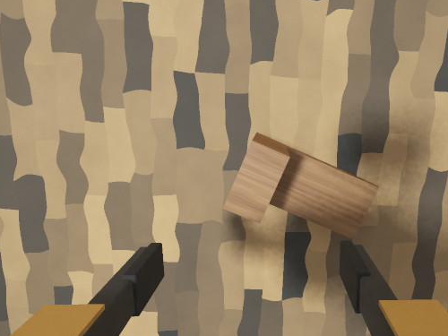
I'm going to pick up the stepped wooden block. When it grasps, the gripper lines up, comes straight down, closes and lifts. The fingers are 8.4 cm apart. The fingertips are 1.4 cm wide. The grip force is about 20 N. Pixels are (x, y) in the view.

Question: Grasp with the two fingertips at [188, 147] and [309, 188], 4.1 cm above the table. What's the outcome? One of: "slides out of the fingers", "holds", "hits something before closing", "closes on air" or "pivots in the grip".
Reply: holds
